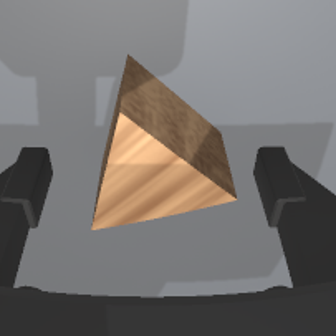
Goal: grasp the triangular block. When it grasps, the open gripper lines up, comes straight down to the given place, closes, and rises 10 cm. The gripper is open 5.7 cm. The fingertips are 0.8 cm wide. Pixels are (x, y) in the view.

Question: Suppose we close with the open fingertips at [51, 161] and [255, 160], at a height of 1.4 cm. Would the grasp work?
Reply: Yes
